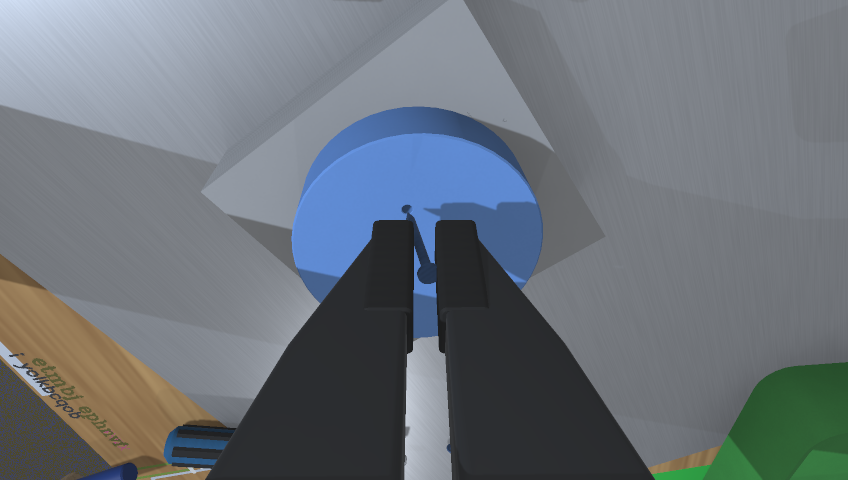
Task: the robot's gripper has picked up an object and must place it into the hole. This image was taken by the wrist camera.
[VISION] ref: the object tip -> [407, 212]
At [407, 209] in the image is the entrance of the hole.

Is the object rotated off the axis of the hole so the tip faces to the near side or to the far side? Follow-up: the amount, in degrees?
Far side, 1 deg

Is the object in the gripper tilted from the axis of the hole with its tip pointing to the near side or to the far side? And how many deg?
Far side, 1 deg

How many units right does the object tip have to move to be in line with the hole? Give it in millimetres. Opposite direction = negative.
-0.1

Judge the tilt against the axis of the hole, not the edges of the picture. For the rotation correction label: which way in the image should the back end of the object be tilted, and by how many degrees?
Left, 8°

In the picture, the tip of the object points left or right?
left

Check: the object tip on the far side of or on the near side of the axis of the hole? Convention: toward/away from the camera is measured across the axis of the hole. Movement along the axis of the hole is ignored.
Near side

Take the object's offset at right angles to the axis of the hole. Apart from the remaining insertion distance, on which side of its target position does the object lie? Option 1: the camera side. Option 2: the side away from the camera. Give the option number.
1
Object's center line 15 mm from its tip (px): [418, 243]
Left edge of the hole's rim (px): [402, 210]
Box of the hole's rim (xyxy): [402, 205, 412, 214]
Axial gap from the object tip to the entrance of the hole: 4.6 mm
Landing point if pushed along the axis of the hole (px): [407, 204]
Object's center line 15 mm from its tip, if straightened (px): [410, 245]
